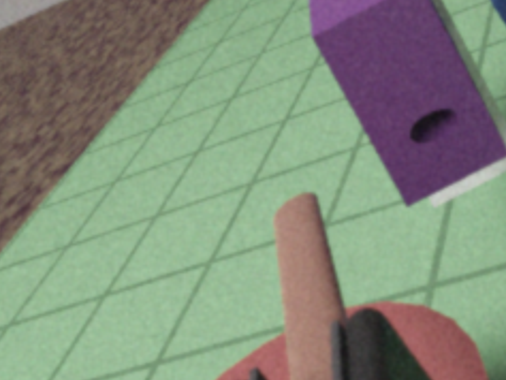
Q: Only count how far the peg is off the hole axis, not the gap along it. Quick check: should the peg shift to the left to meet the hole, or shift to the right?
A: It should shift to the right.

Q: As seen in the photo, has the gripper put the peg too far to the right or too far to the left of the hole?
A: It has put it too far to the left.

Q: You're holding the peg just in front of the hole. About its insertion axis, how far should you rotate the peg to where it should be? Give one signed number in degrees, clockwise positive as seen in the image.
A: +4.9°

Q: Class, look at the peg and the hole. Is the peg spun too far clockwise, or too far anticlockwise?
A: anticlockwise

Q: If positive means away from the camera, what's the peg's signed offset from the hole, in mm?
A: +1 mm

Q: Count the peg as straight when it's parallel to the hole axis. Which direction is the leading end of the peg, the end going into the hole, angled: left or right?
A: left

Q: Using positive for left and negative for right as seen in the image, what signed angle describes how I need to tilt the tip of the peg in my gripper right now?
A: -4.4°

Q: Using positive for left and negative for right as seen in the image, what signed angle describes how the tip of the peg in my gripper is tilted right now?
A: 4.4°

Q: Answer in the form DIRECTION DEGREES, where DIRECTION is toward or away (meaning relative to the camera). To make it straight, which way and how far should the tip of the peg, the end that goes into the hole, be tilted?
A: toward 7.8

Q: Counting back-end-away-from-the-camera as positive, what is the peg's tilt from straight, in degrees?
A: -7.8 degrees

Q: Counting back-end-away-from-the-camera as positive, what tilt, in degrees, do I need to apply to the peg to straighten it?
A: 7.8 degrees
